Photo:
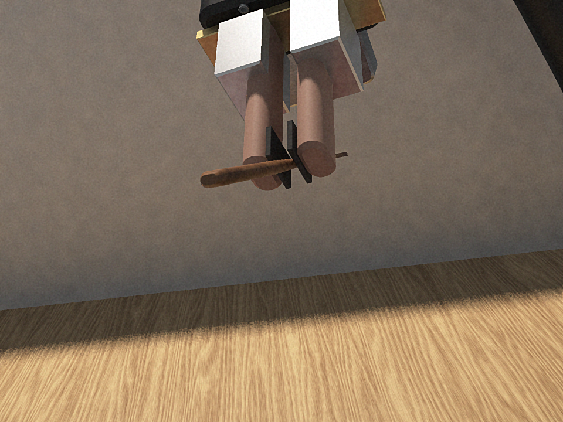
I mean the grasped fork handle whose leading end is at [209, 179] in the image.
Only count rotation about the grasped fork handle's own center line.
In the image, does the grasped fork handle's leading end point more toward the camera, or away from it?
toward
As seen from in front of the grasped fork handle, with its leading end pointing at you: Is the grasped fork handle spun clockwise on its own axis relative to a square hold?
yes
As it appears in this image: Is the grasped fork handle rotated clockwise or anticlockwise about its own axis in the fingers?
clockwise
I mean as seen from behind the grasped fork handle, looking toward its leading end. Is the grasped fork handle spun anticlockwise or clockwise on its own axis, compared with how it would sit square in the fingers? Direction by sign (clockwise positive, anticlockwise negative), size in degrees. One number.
-4.7
